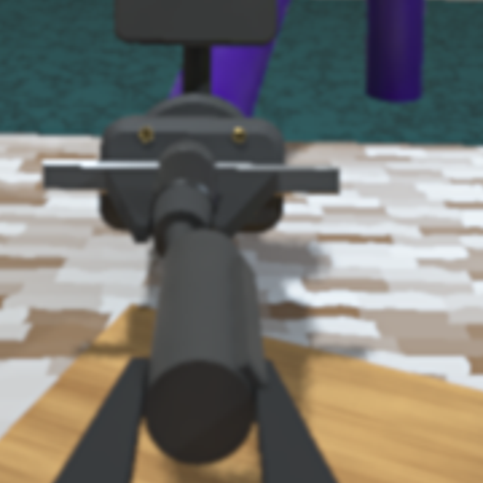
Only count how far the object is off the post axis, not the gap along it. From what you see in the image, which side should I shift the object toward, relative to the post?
The left

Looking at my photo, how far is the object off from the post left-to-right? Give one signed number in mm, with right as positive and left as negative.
+5.5 mm

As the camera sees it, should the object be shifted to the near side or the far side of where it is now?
the near side

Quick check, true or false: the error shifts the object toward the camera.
False
